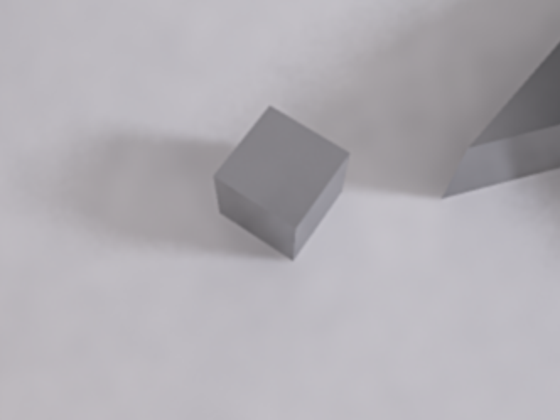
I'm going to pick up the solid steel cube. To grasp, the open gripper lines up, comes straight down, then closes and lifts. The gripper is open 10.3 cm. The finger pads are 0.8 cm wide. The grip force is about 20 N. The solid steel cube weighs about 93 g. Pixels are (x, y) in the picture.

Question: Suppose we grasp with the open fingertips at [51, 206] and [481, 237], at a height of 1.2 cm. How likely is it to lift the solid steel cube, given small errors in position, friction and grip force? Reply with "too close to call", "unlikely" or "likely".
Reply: too close to call
